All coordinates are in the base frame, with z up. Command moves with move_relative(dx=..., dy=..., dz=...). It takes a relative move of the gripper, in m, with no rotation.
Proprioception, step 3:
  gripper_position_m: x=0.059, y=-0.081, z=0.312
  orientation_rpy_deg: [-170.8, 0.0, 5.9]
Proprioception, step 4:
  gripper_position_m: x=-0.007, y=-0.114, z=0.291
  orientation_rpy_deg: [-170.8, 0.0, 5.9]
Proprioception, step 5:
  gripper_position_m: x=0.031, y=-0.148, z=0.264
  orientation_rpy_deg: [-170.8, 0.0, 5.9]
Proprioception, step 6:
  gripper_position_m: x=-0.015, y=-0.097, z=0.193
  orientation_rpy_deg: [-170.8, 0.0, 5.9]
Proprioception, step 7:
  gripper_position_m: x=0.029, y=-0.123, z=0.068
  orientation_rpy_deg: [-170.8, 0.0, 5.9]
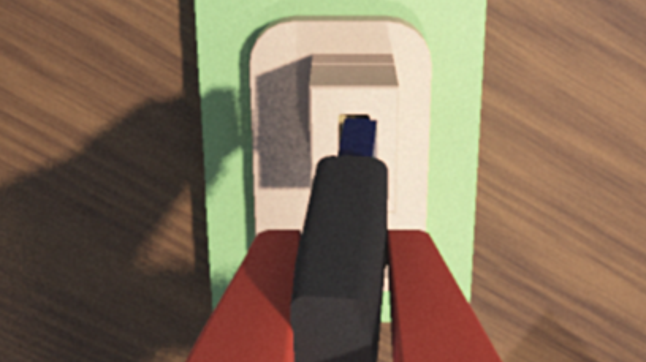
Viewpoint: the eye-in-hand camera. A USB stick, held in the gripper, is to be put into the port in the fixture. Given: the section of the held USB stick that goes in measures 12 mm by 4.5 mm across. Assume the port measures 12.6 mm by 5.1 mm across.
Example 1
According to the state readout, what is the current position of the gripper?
x=0.029, y=-0.123, z=0.068
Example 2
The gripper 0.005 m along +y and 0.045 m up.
move_relative(dx=0.000, dy=0.005, dz=0.045)
